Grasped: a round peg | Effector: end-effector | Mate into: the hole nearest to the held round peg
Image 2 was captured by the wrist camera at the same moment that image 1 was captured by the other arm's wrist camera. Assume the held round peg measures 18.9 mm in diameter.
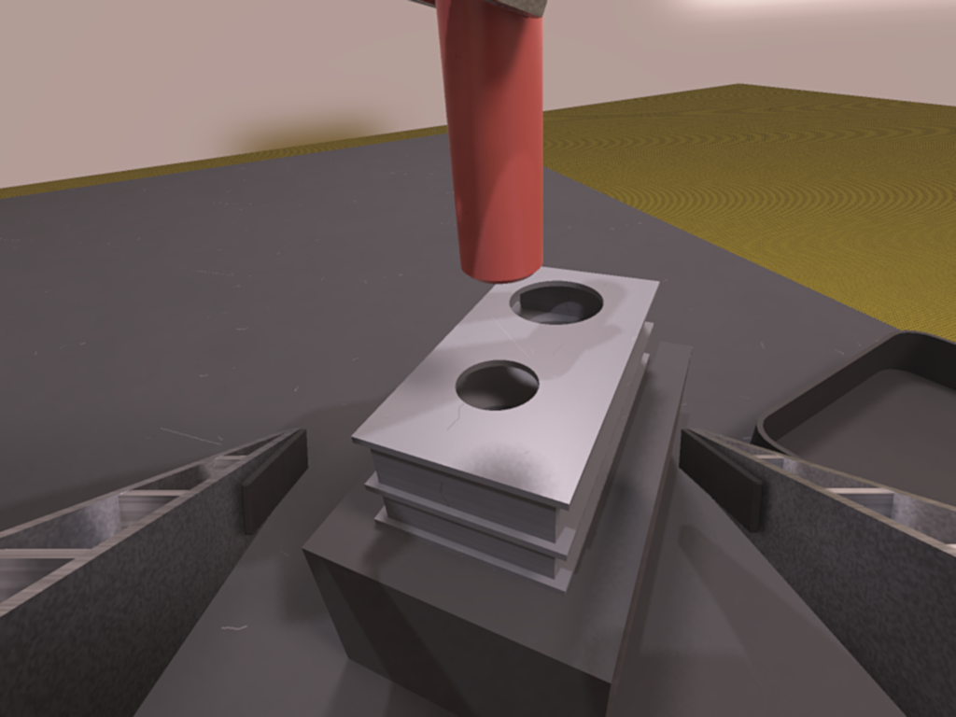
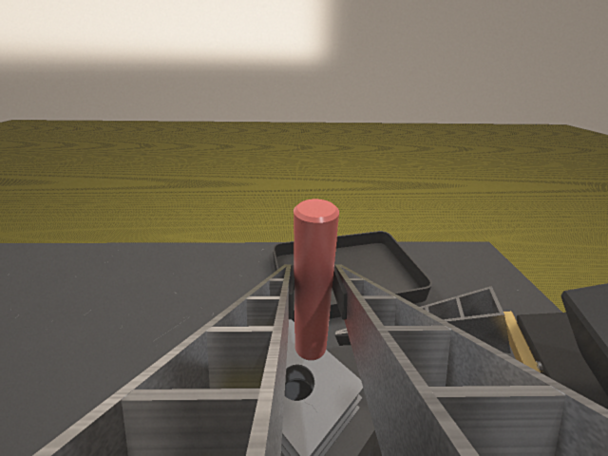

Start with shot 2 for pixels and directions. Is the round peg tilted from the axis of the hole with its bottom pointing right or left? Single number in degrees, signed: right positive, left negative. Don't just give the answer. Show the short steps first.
Bottom at [310, 347]
50 mm back along its center line: [313, 286]
If it were straight, that would be at [313, 286]
The difference has a component of 0.0 px right
At about 2.0 px/mm, that's 0.0 / 2.0 = 0.0 mm
Its top leans asin(0.0 / 50) = 0° that way
So: 0

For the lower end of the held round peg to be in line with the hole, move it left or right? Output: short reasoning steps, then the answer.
Bottom at [310, 347], hole at [297, 381]
Gap along the axis ≈ 38.9 mm
Pushed straight in, it lands at [309, 381]
Its miss has a component of 12.0 px right
Scale that way ≈ 1.47 px/mm
Offset = 12.0 / 1.47 = 8.2 mm
So: left

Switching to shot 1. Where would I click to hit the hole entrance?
[497, 383]

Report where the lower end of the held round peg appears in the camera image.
[501, 269]

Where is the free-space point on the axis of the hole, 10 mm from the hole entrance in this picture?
[495, 354]

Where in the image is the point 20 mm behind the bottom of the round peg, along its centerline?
[497, 181]

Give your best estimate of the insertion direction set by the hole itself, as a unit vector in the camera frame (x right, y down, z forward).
[0.07, 0.83, 0.56]

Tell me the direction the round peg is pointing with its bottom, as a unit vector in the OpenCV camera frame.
[0.07, 0.83, 0.56]

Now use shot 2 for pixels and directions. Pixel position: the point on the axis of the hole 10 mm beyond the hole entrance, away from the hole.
[297, 373]

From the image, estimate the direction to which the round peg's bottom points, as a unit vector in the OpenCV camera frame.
[-0.01, 0.84, 0.54]

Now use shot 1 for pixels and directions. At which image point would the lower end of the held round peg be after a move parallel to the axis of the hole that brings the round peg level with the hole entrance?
[507, 399]
